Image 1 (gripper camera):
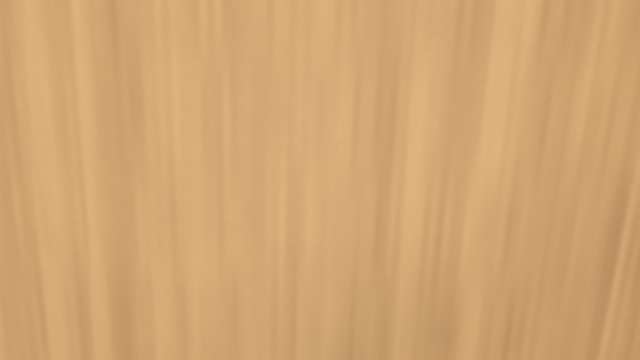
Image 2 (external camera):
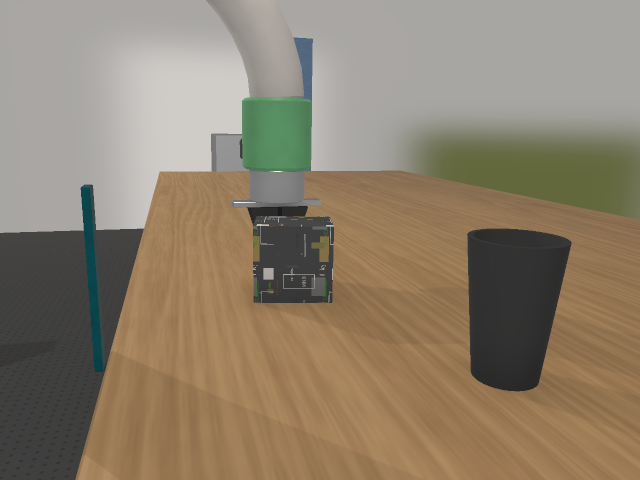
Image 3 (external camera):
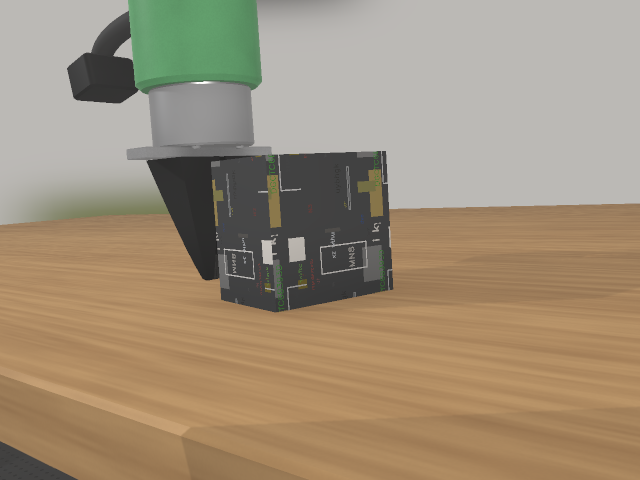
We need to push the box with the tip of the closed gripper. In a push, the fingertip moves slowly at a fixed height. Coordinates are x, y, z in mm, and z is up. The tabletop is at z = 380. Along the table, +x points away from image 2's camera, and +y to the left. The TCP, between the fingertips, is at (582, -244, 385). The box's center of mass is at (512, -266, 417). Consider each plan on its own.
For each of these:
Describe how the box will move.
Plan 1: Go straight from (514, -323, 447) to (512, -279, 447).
It slides along with almost no turn.
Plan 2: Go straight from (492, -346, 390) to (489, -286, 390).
It slides, and turns clockwise by about 35° (seen from above).
